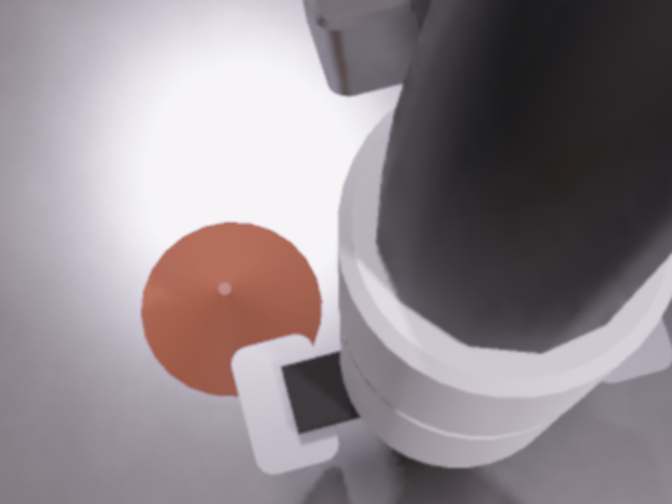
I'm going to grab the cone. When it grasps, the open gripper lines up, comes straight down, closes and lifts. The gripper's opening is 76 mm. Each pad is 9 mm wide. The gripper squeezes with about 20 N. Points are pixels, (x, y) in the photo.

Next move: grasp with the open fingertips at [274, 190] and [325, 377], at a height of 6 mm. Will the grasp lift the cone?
No.
